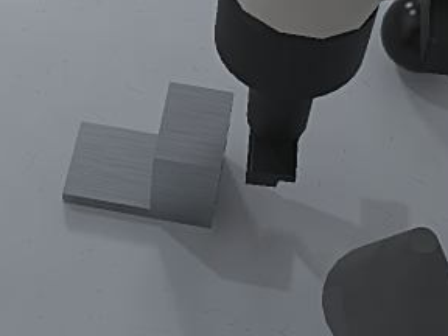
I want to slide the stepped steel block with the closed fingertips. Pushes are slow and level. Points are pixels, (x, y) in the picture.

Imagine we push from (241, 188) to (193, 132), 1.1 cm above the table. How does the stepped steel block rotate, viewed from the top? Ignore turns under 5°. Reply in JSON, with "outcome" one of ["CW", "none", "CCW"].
{"outcome": "CCW"}
